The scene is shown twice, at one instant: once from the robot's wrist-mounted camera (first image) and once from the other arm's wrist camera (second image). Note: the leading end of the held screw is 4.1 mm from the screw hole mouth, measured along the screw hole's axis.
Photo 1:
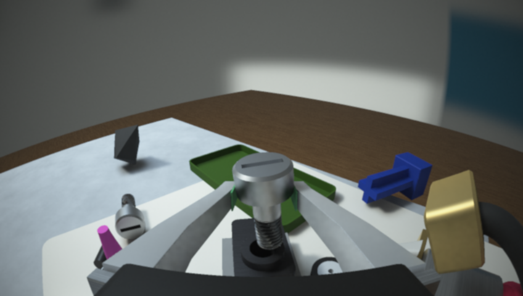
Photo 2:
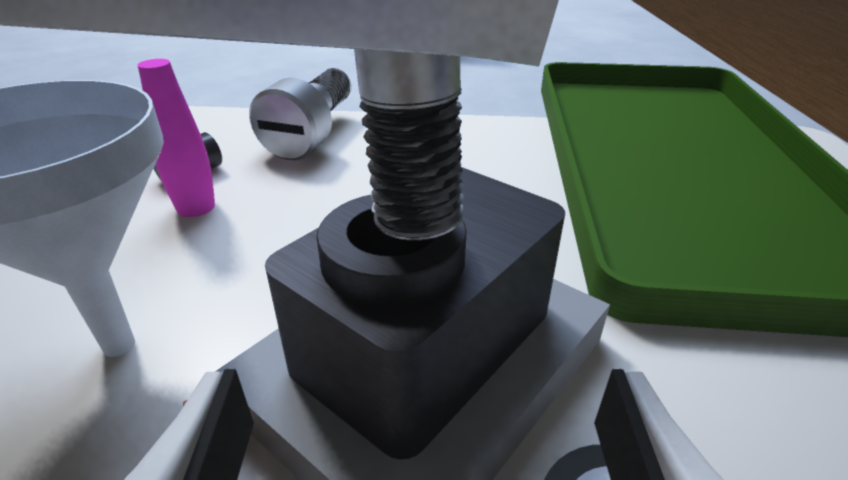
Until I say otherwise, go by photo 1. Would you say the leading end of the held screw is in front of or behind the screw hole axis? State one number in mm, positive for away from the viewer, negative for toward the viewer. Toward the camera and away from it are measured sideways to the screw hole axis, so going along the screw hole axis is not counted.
3.3
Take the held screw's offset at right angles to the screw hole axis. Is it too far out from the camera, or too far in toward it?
Too far out from the camera, 3.3 mm.
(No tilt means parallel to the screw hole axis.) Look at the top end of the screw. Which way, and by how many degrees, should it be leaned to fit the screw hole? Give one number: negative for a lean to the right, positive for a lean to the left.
-5°
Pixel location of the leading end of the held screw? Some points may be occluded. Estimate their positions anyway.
x=270, y=241
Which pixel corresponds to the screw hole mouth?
x=262, y=247
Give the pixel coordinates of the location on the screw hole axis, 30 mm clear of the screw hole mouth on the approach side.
x=262, y=218
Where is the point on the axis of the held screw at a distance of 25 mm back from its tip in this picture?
x=267, y=216
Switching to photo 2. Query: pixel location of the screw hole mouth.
x=391, y=228
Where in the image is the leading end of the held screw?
x=418, y=218
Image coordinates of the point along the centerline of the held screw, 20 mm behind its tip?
x=412, y=130
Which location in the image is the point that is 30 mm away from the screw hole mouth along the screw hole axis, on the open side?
x=386, y=100
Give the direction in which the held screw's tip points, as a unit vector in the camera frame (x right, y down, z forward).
[0.05, 0.85, 0.53]
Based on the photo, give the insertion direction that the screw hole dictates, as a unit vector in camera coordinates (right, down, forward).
[0.00, 0.81, 0.58]
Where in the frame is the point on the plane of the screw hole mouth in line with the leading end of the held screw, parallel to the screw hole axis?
x=418, y=233
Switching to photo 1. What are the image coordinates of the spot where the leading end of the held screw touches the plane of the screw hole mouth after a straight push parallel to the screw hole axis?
x=269, y=244
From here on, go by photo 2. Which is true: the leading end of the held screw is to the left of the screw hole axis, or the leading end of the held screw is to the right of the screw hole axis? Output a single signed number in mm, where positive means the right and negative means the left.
6.0
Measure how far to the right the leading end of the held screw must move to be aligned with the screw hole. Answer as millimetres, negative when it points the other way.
-6.0
